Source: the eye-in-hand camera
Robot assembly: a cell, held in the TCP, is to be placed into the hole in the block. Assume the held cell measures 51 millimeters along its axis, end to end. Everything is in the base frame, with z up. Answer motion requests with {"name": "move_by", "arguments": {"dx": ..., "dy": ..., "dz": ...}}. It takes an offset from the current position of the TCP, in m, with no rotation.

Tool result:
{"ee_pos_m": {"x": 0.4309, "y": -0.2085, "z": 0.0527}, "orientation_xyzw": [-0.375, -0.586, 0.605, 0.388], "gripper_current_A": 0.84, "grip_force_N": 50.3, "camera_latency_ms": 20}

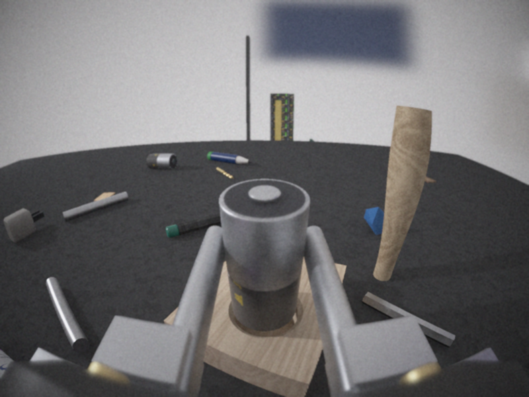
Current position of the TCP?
{"x": 0.4309, "y": -0.2085, "z": 0.0527}
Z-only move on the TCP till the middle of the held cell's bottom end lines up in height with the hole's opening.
{"name": "move_by", "arguments": {"dx": 0.0000, "dy": 0.0000, "dz": -0.0034}}
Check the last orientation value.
[-0.375, -0.586, 0.605, 0.388]
